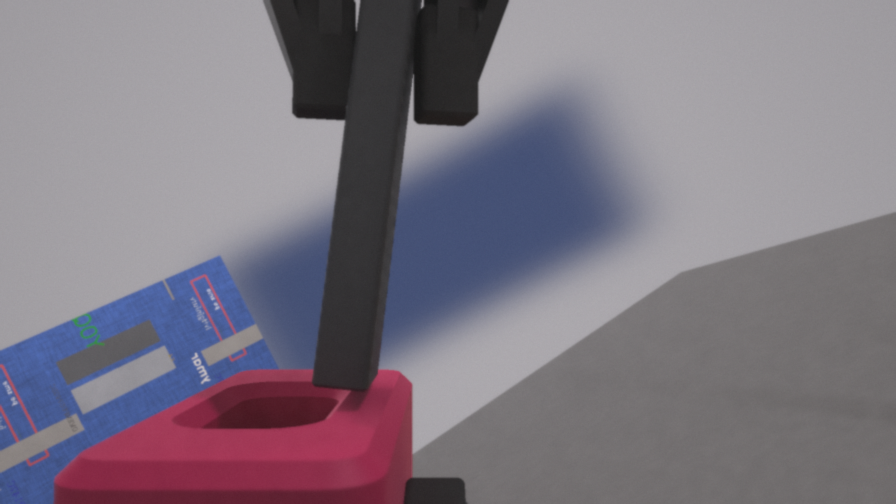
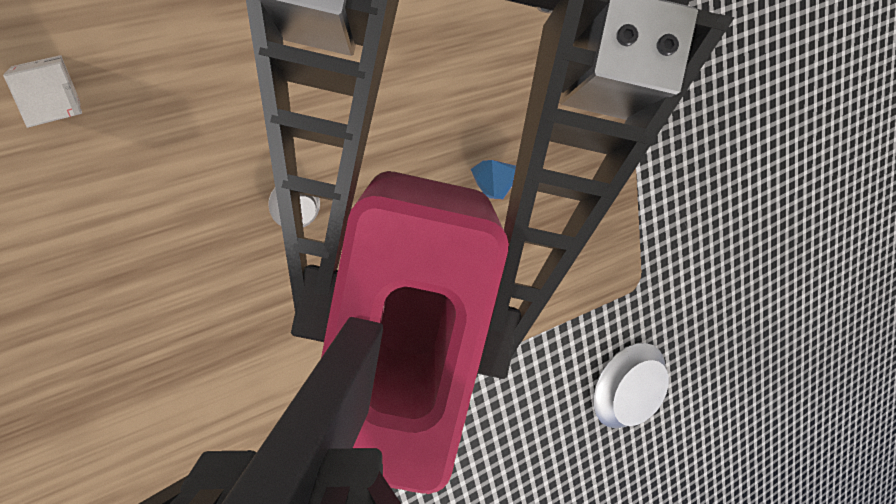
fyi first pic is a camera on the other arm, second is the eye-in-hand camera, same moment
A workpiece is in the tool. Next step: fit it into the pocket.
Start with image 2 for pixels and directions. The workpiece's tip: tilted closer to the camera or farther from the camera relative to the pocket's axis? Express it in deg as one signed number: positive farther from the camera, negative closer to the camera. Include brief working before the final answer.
Tip at (358, 366)
30 mm back along its center line: (310, 455)
If it were straight, that would be at (335, 449)
The difference has a component of 10.9 px farther from the camera
At about 6.31 px/mm, that's 10.9 / 6.31 = 1.7 mm
Its tail end leans asin(1.7 / 30) = 3° that way, so its tip points closer to the camera
So: -3
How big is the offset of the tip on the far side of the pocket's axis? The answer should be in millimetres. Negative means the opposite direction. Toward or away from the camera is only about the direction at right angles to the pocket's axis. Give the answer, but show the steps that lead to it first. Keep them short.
Image 2: tip at (358, 366), pocket at (409, 358)
Image 1: tip at (347, 380), pocket at (273, 400)
Let g be the gap along the axis, d the offset away from image 2's camera, and s the offset to the right in image 2
s ≈ -9.0 mm
In image 2 it looks 2.3 mm out along the axis: 0.38 g + 0.92 d + 0.08 s = 2.3
In image 1 it looks 2.1 mm out along the axis: 0.98 g + 0.18 d + 0.04 s = 2.1
Solving: g = 2.1 mm, d = 2.4 mm
So: 2.4
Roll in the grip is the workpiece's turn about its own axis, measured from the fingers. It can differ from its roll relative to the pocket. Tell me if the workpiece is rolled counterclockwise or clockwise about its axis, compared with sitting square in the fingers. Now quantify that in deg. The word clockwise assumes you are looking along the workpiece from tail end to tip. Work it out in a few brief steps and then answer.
Across its tip, its midline runs from (341, 362) to (376, 370)
Square in the fingers, that would run from (341, 365) to (376, 366)
So it's rolled about 12° clockwise
So: 12° clockwise
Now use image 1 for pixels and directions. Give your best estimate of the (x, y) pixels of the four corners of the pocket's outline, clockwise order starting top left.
(177, 424), (248, 383), (343, 383), (306, 424)
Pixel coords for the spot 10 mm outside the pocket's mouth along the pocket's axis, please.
(273, 321)
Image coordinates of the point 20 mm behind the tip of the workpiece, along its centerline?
(366, 229)
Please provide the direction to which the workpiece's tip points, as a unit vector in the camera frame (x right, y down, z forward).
[-0.11, 0.99, -0.09]
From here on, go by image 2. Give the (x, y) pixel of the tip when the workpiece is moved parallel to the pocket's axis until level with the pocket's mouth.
(359, 361)
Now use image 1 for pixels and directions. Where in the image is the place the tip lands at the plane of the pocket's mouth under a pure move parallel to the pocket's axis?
(347, 396)
